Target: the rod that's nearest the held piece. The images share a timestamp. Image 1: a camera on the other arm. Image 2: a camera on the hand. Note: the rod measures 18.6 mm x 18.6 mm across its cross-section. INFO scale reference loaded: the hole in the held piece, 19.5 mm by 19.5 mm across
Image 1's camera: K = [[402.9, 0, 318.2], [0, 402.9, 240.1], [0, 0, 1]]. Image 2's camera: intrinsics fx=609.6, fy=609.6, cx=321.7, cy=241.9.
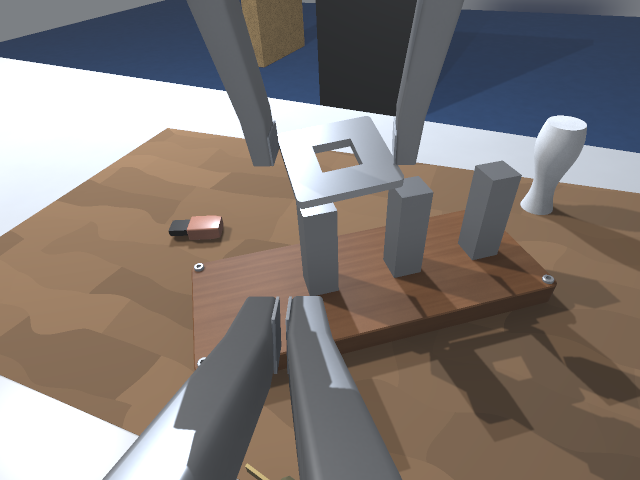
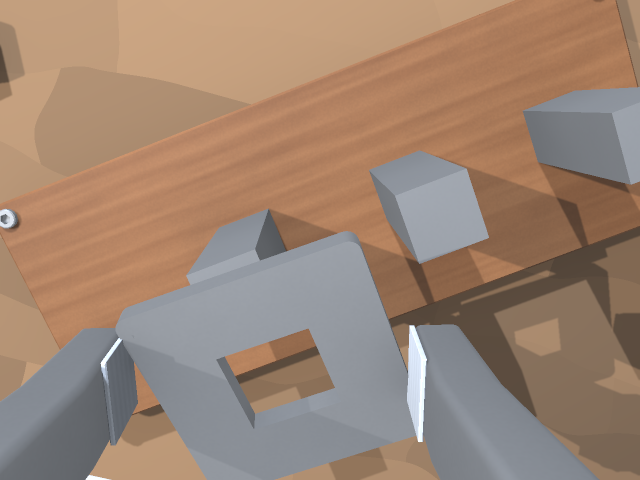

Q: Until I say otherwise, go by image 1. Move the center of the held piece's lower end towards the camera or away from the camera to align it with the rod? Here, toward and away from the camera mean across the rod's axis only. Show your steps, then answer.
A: Image 1: leading end at (336, 162), rod at (315, 204)
Image 2: leading end at (280, 366), rod at (234, 295)
Let g be the gap along the axis, d the offset away from image 1's camera, and s the offset to the right in image 1
s ≈ 11.6 mm
In image 1 it looks 19.3 mm out along the axis: 0.83 g + 0.56 d - 0.02 s = 19.3
In image 2 it looks 10.8 mm out along the axis: 0.32 g - 0.84 d - 0.43 s = 10.8
Solving: g = 28.8 mm, d = -7.8 mm
=> Away
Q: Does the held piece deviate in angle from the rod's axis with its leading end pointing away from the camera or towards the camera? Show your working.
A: If it were straight, the held piece would be seen about 61° from end-on
It's seen about 48° from end-on
Its tail end leans 61 - 48 = 13° towards the camera, so its leading end points away from the camera
=> Away
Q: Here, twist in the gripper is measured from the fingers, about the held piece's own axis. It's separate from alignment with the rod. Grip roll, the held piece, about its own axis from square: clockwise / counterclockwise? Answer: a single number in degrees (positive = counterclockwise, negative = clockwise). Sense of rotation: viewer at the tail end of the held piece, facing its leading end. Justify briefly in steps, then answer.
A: Across its leading end, its midline runs from (287, 173) to (385, 152)
Square in the fingers, that would run from (286, 161) to (388, 164)
So it's rolled about 20° counterclockwise
=> 20
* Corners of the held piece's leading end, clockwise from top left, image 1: (277, 141), (368, 123), (404, 186), (298, 210)
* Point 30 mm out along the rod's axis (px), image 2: (218, 340)
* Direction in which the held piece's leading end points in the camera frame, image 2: [-0.05, -0.43, 0.90]
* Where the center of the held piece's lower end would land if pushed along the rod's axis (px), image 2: (284, 319)
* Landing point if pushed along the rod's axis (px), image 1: (337, 211)
